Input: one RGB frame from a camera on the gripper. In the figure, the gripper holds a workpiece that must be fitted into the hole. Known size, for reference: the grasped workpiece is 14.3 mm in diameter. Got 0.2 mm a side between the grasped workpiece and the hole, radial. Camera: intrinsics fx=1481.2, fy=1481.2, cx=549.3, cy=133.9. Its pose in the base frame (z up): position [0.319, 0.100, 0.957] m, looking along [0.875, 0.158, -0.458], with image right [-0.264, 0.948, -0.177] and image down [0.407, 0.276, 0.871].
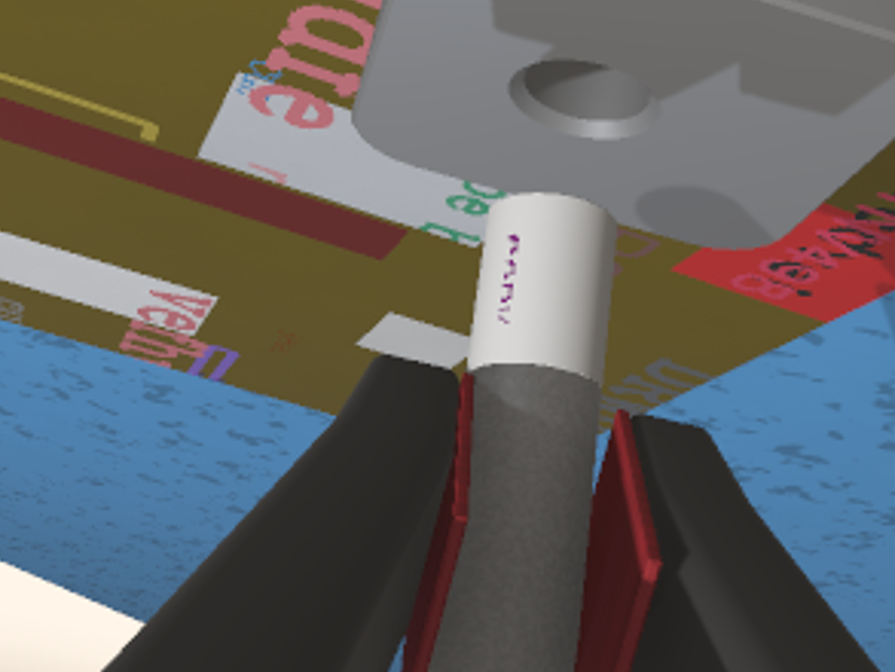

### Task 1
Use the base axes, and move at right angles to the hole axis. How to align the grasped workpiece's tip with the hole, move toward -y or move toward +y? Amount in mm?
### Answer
0.9 mm +y
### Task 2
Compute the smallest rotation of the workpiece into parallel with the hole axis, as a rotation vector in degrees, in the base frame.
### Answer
[4, 1, 0]
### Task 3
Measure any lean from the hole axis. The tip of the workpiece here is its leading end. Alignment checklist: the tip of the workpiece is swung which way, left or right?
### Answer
left
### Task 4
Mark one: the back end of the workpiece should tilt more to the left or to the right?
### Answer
left
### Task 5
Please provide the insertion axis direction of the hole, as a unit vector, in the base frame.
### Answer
[0.00, 0.00, -1.00]
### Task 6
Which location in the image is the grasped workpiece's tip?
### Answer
x=553, y=218
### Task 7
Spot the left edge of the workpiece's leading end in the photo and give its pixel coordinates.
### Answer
x=488, y=210
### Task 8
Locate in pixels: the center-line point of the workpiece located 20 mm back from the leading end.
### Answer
x=532, y=393
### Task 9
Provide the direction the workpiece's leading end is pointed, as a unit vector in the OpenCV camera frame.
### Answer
[0.11, -0.88, 0.46]
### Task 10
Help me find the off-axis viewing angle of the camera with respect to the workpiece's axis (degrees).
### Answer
66
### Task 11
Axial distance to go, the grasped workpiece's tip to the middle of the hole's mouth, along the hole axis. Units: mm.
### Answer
15.2 mm
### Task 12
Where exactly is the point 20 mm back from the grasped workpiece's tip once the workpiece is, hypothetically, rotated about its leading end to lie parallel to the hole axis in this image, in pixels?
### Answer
x=519, y=391
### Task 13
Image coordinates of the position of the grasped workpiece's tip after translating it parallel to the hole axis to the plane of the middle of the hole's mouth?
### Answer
x=576, y=99
